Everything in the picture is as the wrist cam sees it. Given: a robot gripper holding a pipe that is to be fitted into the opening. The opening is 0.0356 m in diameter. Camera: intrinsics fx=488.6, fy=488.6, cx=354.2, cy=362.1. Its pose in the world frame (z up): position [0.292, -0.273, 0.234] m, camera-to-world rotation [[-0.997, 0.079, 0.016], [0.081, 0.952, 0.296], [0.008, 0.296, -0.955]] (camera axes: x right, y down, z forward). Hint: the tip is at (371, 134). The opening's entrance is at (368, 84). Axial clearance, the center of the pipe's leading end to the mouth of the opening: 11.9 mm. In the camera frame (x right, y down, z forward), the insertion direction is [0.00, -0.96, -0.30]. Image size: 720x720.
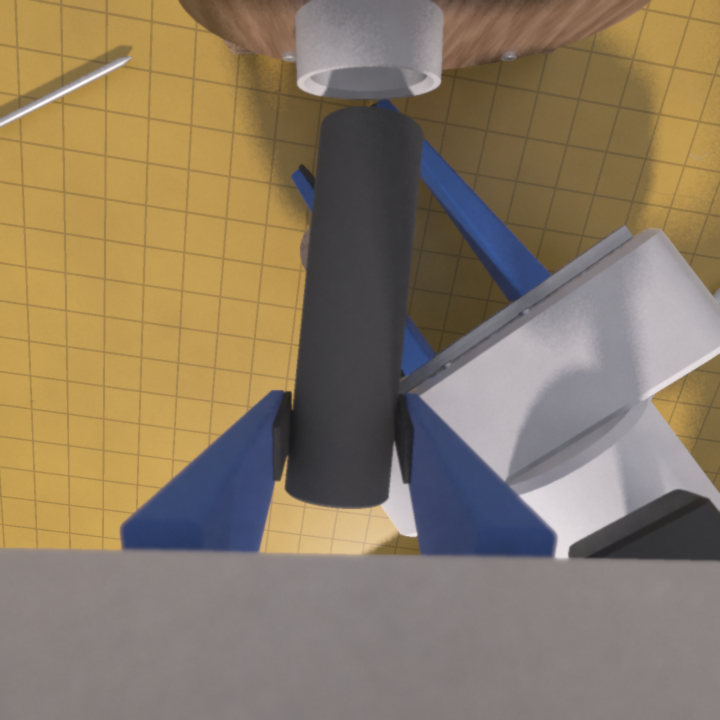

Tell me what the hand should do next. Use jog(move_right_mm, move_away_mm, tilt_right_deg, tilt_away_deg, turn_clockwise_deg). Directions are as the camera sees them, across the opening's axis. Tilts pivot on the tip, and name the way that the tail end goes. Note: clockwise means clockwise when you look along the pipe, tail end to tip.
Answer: jog(-1.1, -14.8, 5, 18, 0)
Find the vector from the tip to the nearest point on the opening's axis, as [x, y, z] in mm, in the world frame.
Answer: [1.6, -0.1, 14.7]
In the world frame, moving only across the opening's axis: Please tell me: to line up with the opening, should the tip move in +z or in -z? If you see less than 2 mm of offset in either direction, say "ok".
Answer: +z
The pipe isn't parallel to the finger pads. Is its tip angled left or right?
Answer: Right
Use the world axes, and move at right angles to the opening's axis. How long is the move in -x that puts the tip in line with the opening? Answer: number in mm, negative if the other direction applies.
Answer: -1.6
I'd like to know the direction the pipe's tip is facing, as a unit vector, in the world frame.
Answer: [-0.18, -0.94, -0.31]
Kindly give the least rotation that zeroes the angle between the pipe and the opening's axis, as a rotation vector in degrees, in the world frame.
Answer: [-18, 1, 6]
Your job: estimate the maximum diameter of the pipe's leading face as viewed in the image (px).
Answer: 104 px
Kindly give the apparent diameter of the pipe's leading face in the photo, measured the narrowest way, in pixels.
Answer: 50 px
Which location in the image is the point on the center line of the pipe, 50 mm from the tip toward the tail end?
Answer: (357, 279)
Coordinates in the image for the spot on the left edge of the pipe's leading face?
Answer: (320, 130)
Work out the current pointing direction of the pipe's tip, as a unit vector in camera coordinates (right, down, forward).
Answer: [0.10, -1.00, 0.01]
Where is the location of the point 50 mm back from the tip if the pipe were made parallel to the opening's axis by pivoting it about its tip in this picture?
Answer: (370, 281)
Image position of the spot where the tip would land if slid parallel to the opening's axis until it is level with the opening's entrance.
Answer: (371, 95)
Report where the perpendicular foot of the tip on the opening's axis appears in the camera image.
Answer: (368, 127)
